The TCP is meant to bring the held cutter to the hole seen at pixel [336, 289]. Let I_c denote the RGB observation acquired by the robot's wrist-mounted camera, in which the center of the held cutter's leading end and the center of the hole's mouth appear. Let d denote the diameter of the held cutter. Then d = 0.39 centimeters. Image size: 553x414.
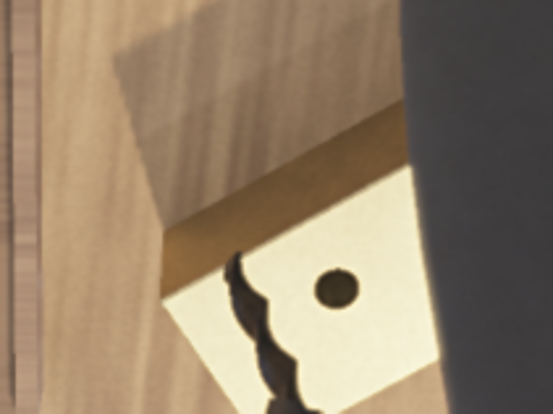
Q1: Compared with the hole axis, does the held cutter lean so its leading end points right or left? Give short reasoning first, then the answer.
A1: Leading end at [232, 267]
20 mm back along its center line: [289, 391]
If it were straight, that would be at [235, 383]
The difference has a component of 52.9 px right
At about 11.03 px/mm, that's 52.9 / 11.03 = 4.8 mm
Its back end leans asin(4.8 / 20) = 14° that way, so its leading end points left
Final answer: Left
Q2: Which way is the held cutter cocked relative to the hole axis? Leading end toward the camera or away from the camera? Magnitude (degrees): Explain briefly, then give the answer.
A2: Leading end at [232, 267]
20 mm back along its center line: [289, 391]
If it were straight, that would be at [235, 383]
The difference has a component of 17.4 px away from the camera
At about 9.61 px/mm, that's 17.4 / 9.61 = 1.8 mm
Its back end leans asin(1.8 / 20) = 5° that way, so its leading end points toward the camera
Final answer: Toward, 5 degrees
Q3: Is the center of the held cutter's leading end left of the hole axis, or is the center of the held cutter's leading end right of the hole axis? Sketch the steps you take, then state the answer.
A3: Leading end at [232, 267], hole at [336, 289]
Gap along the axis ≈ 9.5 mm
Pushed straight in, it lands at [231, 220]
Its miss has a component of 99.3 px left
Scale that way ≈ 9.33 px/mm
Offset = 99.3 / 9.33 = 10.6 mm
Final answer: Left
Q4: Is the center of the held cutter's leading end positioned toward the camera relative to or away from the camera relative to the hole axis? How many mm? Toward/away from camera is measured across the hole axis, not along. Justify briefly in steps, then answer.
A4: Leading end at [232, 267], hole at [336, 289]
Gap along the axis ≈ 9.5 mm
Pushed straight in, it lands at [231, 220]
Its miss has a component of 78.3 px toward the camera
Scale that way ≈ 8.32 px/mm
Offset = 78.3 / 8.32 = 9.4 mm
Final answer: Toward, 9.4 mm
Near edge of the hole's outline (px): [335, 267]
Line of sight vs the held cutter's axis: 38 degrees
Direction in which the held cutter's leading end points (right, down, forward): [-0.30, -0.32, 0.90]
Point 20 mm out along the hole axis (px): [351, 399]
